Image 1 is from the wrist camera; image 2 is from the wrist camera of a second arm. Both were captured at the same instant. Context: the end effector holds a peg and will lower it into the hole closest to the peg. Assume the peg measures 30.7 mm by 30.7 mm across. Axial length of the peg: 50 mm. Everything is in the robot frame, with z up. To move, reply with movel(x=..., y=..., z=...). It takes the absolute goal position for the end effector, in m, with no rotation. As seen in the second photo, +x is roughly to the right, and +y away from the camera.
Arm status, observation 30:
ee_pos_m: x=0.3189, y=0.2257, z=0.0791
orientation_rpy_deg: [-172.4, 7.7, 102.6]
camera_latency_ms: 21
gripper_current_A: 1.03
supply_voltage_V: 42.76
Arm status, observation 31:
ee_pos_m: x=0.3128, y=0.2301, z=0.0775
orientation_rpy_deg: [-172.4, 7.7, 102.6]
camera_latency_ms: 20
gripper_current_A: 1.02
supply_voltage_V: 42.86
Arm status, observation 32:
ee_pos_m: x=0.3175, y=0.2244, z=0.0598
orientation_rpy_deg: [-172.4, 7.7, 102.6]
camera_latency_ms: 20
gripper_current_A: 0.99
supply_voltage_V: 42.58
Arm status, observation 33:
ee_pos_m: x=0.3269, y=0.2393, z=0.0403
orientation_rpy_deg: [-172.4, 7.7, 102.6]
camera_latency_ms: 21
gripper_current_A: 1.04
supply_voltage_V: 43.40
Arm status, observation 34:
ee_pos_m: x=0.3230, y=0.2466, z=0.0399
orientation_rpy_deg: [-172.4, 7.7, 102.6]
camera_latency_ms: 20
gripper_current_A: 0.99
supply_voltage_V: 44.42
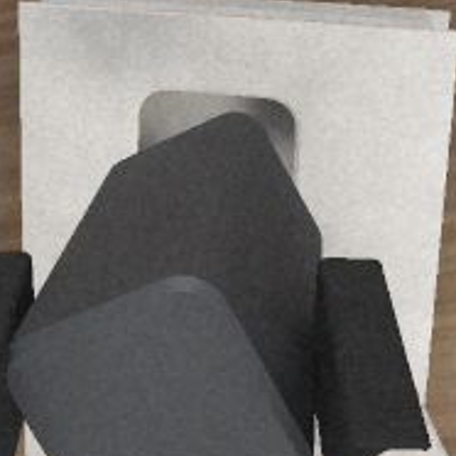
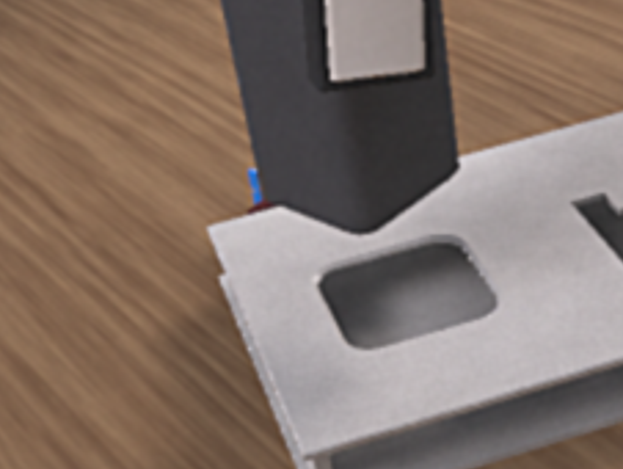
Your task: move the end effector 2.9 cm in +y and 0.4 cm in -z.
movel(x=0.3230, y=0.2756, z=0.0359)

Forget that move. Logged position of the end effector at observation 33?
x=0.3269, y=0.2393, z=0.0403

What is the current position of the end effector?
x=0.3230, y=0.2466, z=0.0399
